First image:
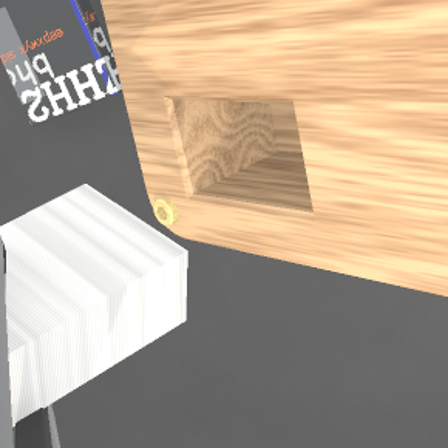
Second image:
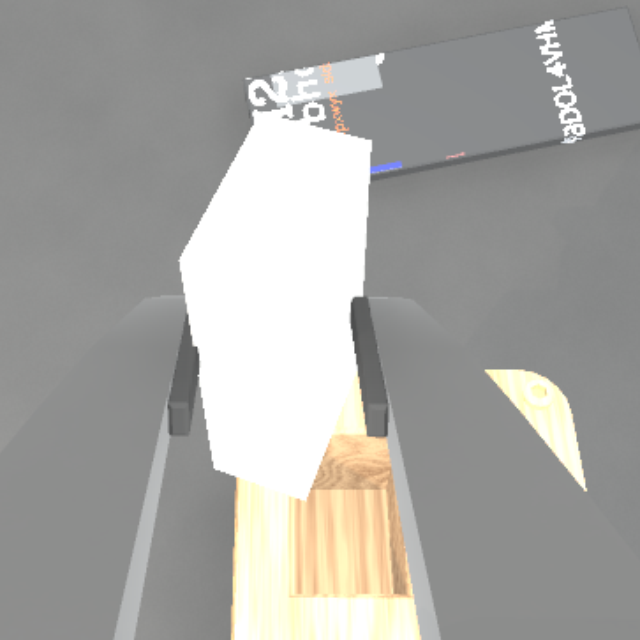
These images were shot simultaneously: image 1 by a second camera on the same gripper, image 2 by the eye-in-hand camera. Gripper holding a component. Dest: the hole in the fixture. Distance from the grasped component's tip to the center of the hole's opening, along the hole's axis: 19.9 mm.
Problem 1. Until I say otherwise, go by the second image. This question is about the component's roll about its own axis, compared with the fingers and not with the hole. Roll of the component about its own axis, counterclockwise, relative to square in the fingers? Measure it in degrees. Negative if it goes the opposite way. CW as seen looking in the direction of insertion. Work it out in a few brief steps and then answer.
Across its leading end, its midline runs from (245, 400) to (333, 429)
Square in the fingers, that would run from (241, 415) to (336, 414)
So it's rolled about 21° clockwise
Answer: -21

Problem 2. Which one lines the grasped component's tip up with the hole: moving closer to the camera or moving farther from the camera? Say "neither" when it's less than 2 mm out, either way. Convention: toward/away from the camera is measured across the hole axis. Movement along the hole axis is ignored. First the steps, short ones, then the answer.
The second image: leading end at (288, 414), hole at (348, 507)
The first image: leading end at (134, 250), hole at (234, 154)
Let g be the gap along the axis, d the offset away from the second image's camera, and s the offset to the right in the second image
s ≈ -10.6 mm
In the second image it looks 12.4 mm out along the axis: 0.41 g + 0.91 d + 0.06 s = 12.4
In the first image it looks 21.5 mm out along the axis: 0.78 g + 0.56 d - 0.28 s = 21.5
Solving: g = 19.9 mm, d = 5.4 mm
Answer: closer

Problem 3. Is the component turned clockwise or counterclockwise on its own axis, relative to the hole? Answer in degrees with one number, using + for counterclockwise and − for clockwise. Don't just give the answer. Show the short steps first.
Across its leading end, its midline runs from (245, 400) to (333, 429)
Matched to the hole, that would run from (241, 415) to (336, 414)
So it's rolled about 21° clockwise
Answer: -21

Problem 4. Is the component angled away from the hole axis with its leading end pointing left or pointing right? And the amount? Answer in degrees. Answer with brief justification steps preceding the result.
Leading end at (288, 414)
50 mm back along its center line: (279, 210)
If it were straight, that would be at (292, 209)
The difference has a component of 13.0 px left
At about 8.32 px/mm, that's 13.0 / 8.32 = 1.6 mm
Its back end leans asin(1.6 / 50) = 2° that way, so its leading end points right
Answer: right, 2°
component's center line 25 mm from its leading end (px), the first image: (14, 317)
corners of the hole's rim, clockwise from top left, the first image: (168, 101), (288, 105), (309, 215), (189, 195)
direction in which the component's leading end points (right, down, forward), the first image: [0.82, -0.41, 0.40]
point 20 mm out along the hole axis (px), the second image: (355, 451)
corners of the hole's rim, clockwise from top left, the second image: (293, 430), (397, 431), (409, 592), (294, 591)
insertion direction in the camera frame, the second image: [0.01, 0.63, 0.77]
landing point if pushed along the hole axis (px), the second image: (287, 472)
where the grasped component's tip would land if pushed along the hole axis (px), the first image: (220, 205)

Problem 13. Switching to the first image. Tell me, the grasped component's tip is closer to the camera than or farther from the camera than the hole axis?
farther

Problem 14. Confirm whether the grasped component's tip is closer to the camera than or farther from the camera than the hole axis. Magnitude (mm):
farther, 9.8 mm
